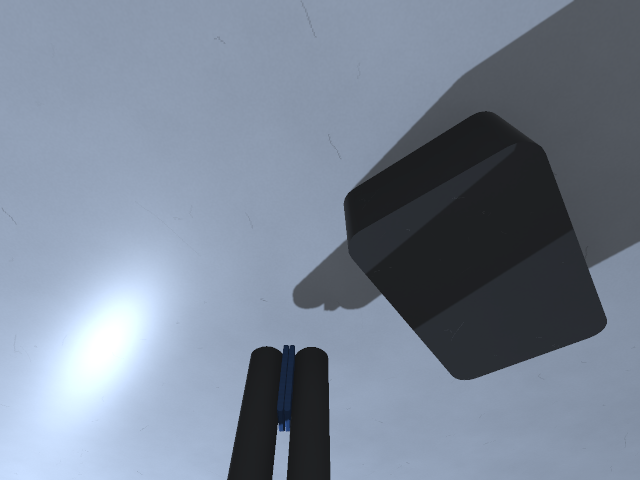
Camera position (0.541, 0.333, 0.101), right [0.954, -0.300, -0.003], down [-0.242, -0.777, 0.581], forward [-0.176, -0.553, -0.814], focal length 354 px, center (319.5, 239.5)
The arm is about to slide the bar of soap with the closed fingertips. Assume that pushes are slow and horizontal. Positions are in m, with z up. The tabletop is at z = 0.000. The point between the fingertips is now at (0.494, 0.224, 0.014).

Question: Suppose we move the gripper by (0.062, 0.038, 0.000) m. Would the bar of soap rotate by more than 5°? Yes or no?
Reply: Yes

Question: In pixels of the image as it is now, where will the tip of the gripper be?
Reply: (439, 244)

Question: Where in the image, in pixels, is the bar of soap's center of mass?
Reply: (473, 265)

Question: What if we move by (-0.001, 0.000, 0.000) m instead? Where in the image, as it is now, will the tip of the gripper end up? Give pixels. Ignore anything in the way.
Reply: (286, 356)

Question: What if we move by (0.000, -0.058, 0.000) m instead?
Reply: (331, 427)
